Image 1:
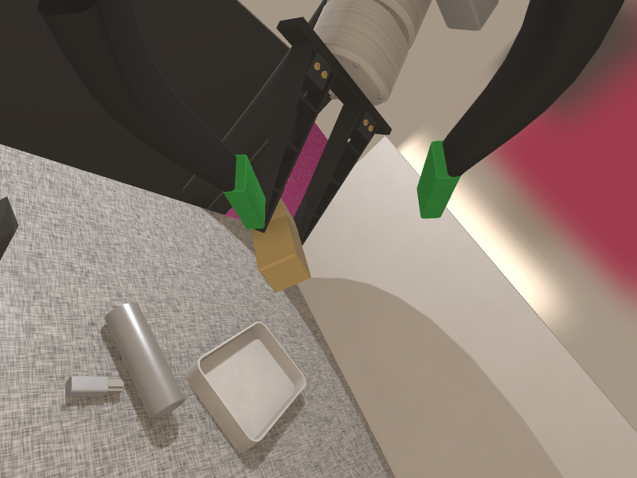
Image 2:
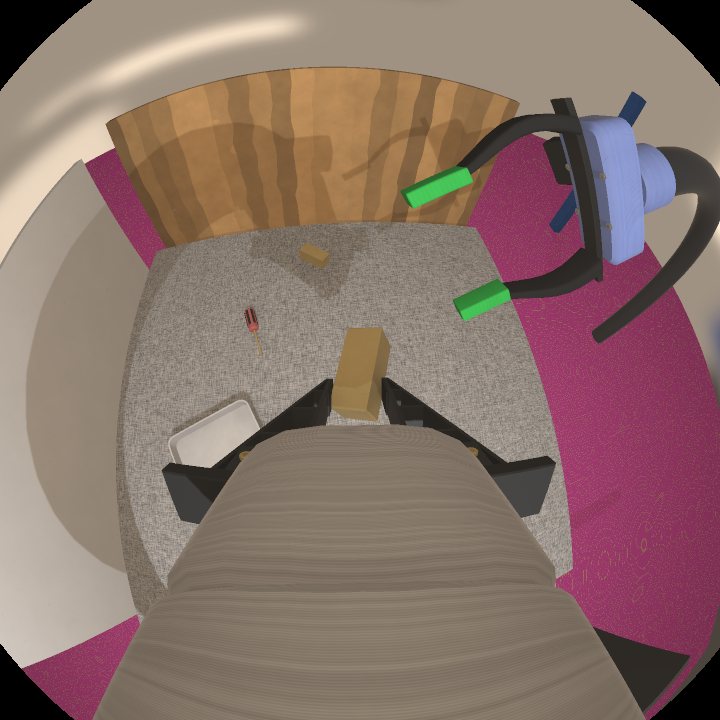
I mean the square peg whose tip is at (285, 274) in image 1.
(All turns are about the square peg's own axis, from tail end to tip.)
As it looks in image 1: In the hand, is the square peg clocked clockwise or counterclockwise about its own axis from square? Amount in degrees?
19° clockwise
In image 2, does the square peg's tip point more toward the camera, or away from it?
Away
